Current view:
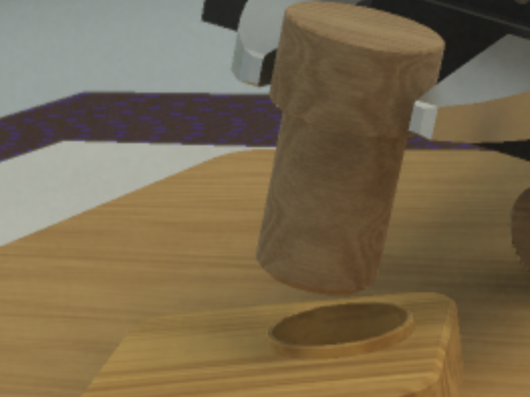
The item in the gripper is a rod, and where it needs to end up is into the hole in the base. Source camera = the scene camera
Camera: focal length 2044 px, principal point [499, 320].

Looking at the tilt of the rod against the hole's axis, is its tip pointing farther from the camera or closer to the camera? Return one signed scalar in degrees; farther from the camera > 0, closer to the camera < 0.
6

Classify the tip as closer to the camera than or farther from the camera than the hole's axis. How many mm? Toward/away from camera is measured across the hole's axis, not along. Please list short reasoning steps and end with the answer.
Tip at [315, 274], hole at [339, 323]
Gap along the axis ≈ 13.8 mm
Pushed straight in, it lands at [323, 333]
Its miss has a component of 8.0 px closer to the camera
Scale that way ≈ 1.28 px/mm
Offset = 8.0 / 1.28 = 6.2 mm
So: Closer, 6.2 mm

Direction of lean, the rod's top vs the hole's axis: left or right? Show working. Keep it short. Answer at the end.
Tip at [315, 274]
50 mm back along its center line: [359, 55]
If it were straight, that would be at [284, 48]
The difference has a component of 73.4 px right
At about 4.74 px/mm, that's 73.4 / 4.74 = 15.5 mm
Its top leans asin(15.5 / 50) = 18° that way, so its tip points left
So: Right

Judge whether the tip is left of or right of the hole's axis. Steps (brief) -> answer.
Tip at [315, 274], hole at [339, 323]
Gap along the axis ≈ 13.8 mm
Pushed straight in, it lands at [323, 333]
Its miss has a component of 18.0 px left
Scale that way ≈ 4.51 px/mm
Offset = 18.0 / 4.51 = 4.0 mm
So: Left

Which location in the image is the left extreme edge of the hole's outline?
[271, 332]

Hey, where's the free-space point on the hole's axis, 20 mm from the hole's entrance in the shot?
[328, 237]

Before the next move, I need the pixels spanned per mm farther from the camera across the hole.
1.3

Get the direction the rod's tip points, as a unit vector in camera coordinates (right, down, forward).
[-0.22, 0.91, 0.35]
